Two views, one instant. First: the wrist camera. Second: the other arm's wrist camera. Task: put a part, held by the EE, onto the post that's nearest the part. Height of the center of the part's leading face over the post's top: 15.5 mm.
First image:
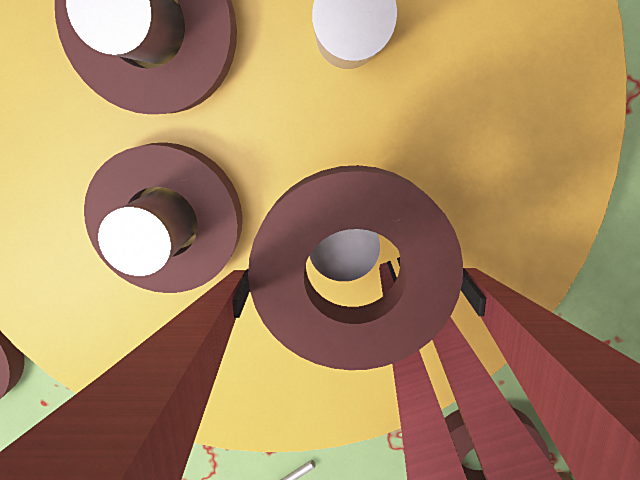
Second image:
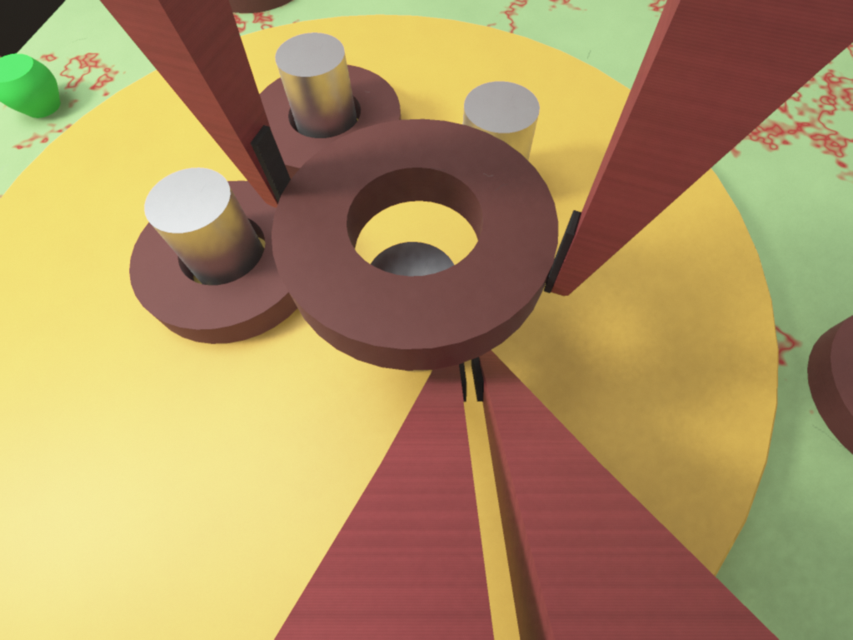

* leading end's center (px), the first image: (352, 263)
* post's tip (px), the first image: (344, 248)
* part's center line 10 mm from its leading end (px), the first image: (354, 275)
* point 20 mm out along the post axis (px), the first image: (346, 268)
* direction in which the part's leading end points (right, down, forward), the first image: [0.02, -0.31, 0.95]
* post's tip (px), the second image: (411, 279)
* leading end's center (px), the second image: (417, 249)
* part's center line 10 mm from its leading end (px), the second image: (415, 223)
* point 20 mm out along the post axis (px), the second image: (407, 235)
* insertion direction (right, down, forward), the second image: [0.02, 0.46, 0.89]
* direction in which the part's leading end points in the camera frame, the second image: [0.02, 0.46, 0.89]
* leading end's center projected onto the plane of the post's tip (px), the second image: (419, 282)
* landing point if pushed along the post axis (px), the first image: (350, 248)
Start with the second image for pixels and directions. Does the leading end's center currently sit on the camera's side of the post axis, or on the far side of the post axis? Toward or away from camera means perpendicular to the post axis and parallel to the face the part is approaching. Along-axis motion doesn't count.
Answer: camera's side
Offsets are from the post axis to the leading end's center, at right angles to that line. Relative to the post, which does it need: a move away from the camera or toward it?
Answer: away
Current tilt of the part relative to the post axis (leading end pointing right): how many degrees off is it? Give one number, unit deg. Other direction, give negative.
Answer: 0
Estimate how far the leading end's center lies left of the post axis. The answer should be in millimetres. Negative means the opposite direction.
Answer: -2.0
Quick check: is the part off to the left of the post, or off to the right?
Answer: It's off to the right.
